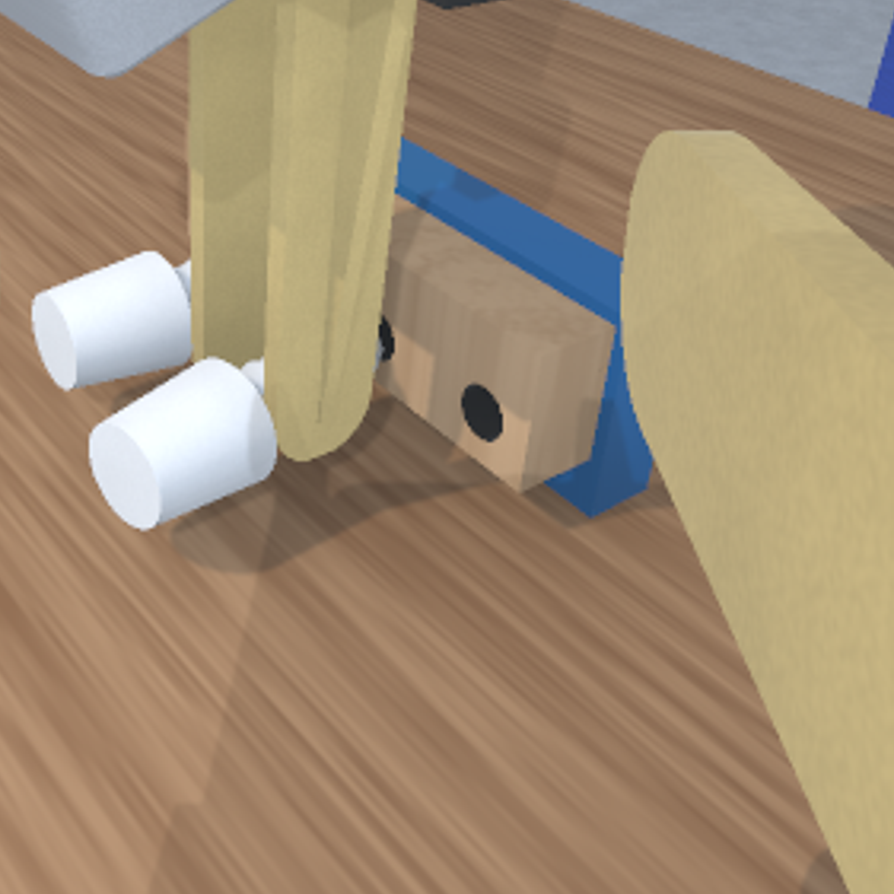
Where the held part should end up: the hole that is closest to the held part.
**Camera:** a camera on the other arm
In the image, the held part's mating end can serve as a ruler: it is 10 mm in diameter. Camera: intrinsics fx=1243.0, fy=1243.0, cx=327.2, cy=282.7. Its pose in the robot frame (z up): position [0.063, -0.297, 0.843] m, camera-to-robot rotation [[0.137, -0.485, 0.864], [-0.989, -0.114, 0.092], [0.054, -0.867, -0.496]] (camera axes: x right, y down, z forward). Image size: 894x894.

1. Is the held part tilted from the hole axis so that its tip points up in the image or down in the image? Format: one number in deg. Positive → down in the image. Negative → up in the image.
-6
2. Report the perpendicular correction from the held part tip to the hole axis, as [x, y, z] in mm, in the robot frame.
[0.0, 0.0, 2.3]
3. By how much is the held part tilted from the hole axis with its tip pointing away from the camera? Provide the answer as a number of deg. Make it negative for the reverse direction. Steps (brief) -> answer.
If it were straight, the held part would be seen about 57° from end-on
It's seen about 49° from end-on
Its rear end leans 57 - 49 = 8° toward the camera, so its tip points away from the camera
Final answer: 8
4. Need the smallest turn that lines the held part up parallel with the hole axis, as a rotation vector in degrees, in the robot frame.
[0, 0, -10]
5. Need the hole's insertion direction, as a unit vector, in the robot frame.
[0.70, -0.72, 0.00]
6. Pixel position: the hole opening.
[377, 335]
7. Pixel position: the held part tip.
[374, 345]
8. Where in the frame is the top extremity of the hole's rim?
[367, 309]
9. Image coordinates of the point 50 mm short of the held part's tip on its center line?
[182, 445]
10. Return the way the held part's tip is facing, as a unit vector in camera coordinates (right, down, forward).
[0.70, -0.32, 0.64]
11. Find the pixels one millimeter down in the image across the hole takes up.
5.0
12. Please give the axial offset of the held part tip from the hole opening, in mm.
0.5 mm
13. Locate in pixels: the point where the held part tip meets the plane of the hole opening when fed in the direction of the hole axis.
[376, 344]
